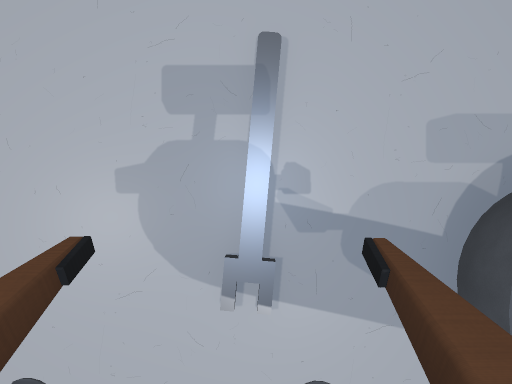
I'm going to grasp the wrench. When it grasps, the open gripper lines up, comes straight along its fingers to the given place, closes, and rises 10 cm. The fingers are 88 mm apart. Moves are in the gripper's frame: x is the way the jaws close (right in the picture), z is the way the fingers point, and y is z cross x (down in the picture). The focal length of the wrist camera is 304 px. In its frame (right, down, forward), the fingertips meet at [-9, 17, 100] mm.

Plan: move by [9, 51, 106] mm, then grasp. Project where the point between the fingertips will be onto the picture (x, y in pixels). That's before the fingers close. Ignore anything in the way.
[257, 215]

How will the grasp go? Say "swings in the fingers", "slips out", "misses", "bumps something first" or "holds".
holds
